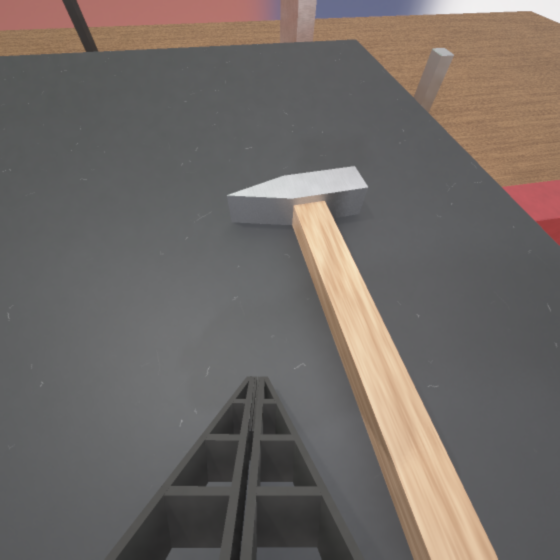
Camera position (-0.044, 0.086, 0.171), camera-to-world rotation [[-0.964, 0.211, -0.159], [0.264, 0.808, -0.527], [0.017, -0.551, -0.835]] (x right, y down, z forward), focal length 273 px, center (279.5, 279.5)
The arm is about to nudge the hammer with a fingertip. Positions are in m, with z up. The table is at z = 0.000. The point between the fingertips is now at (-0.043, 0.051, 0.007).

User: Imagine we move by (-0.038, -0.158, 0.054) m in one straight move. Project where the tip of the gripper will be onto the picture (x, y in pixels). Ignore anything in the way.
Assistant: (257, 138)

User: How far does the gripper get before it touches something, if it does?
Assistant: All the way
